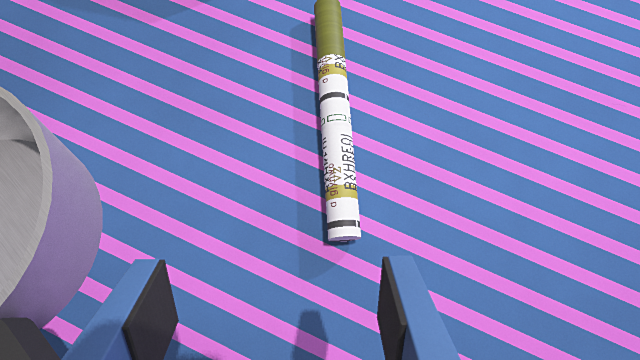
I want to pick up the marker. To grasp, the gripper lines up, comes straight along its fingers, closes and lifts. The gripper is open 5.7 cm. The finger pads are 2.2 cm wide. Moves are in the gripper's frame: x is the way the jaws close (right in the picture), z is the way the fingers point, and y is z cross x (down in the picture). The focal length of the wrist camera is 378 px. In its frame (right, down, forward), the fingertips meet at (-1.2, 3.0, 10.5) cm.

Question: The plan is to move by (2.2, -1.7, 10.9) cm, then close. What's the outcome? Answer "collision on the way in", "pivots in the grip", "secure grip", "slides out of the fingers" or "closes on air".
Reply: secure grip

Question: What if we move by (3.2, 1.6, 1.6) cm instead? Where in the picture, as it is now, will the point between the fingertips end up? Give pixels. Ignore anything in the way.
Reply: (379, 290)

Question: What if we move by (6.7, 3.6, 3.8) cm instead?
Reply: (450, 288)

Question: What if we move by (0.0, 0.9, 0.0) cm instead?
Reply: (278, 313)

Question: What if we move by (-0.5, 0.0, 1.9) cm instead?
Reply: (264, 247)

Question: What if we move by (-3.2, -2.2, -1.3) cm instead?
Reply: (121, 254)

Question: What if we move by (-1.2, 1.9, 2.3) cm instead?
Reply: (249, 284)

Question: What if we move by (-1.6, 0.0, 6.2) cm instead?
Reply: (251, 185)
